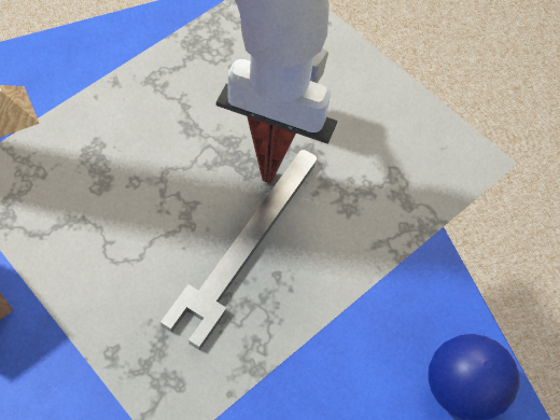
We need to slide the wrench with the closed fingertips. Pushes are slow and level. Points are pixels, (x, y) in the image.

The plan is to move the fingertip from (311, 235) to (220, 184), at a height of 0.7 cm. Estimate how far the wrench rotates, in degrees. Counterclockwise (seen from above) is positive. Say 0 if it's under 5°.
34
